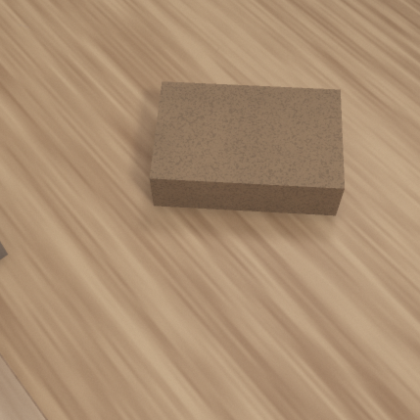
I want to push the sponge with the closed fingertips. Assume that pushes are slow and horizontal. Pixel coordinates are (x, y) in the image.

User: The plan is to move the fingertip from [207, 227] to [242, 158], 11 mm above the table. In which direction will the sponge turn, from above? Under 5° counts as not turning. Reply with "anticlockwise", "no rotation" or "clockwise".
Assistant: no rotation

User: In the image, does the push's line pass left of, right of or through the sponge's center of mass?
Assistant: Through it

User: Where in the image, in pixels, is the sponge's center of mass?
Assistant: [247, 147]

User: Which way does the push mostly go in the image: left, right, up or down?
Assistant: up
